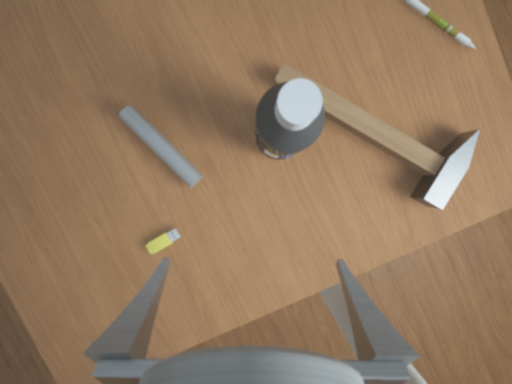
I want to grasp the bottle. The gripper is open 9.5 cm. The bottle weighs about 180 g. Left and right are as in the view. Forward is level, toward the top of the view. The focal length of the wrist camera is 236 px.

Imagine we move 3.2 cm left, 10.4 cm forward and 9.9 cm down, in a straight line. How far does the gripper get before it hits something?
About 9.4 cm

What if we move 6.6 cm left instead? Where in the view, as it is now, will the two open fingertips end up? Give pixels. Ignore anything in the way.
(53, 259) and (220, 261)

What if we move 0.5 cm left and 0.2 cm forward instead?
(160, 256) and (327, 257)

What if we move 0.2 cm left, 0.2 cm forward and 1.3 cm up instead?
(156, 265) and (341, 267)

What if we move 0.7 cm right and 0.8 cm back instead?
(183, 272) and (349, 274)
